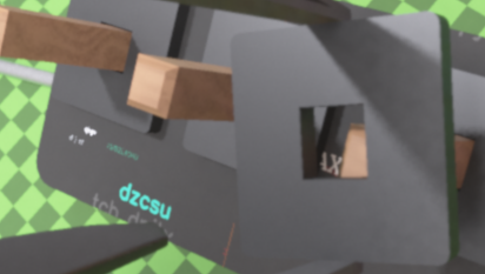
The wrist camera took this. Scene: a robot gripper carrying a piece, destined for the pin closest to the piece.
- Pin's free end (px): (365, 162)
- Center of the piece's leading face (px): (346, 141)
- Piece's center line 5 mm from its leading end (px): (335, 142)
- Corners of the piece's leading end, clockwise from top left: (246, 36), (449, 13), (460, 259), (257, 251)
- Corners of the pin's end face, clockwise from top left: (352, 134), (390, 147), (378, 190), (340, 176)
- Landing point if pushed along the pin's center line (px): (354, 141)
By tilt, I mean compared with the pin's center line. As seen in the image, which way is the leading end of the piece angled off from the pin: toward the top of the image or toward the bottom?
top
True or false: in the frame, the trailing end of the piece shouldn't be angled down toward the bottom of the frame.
True
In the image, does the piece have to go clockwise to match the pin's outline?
Yes.
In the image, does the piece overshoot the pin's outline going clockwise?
No.
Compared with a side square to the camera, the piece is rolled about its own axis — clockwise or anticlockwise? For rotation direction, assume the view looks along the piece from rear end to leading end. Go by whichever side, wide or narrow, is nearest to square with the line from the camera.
Clockwise
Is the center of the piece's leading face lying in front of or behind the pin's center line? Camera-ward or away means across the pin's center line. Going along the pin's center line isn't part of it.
Behind
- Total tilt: 2.5°
